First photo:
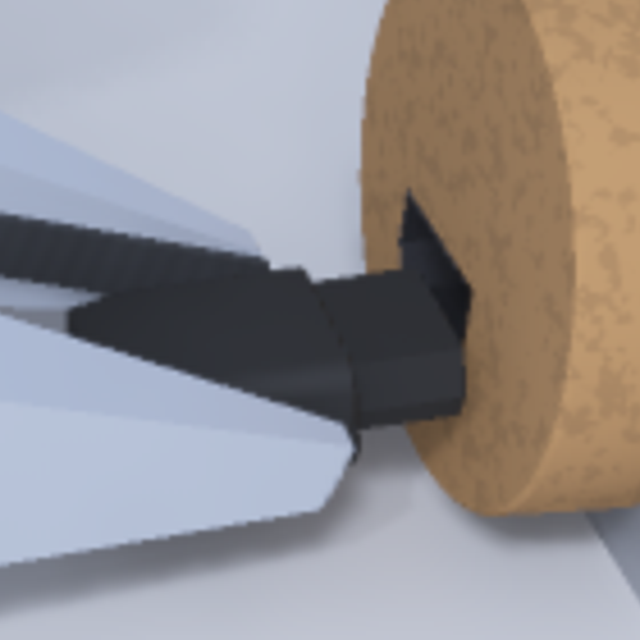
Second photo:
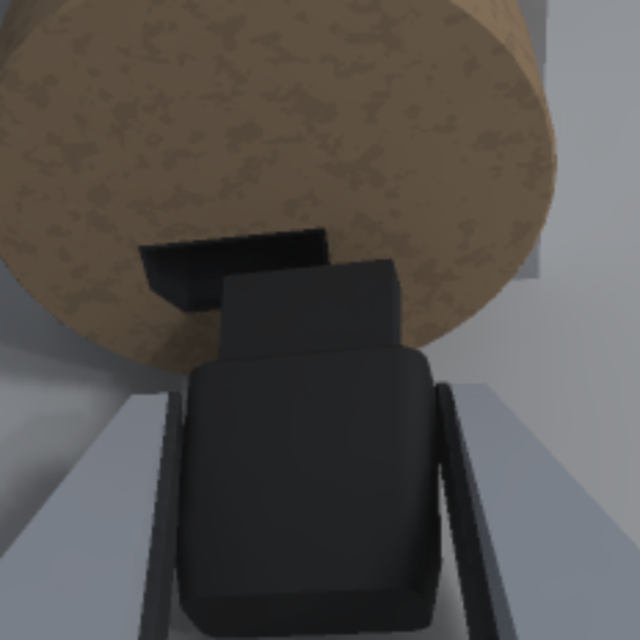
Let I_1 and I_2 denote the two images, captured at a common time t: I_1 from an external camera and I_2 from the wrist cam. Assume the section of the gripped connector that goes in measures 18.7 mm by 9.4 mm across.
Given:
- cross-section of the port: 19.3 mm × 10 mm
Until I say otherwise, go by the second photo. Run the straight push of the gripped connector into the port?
Not yet. Tilt the gripped connector's back end 3.6° to the right and 9.5° nearer to the camera, pivoting on its tip. Turn it 6.4° clockwise, as seen from its back end. Shift the gripped connector 9 mm to the left and 2 mm nearer to the camera. Then push it straight in.
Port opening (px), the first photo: (432, 282)
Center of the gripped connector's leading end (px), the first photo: (443, 346)
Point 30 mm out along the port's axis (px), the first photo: (157, 298)
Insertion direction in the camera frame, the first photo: [0.99, -0.05, 0.13]
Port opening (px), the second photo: (238, 273)
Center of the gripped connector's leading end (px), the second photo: (316, 289)
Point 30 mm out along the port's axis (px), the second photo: (237, 498)
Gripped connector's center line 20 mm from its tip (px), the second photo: (311, 451)
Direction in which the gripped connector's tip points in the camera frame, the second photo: [0.04, -0.82, 0.57]
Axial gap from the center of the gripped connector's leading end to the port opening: 1 mm
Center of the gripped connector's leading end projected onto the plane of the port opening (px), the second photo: (316, 280)
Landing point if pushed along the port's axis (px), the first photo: (456, 345)
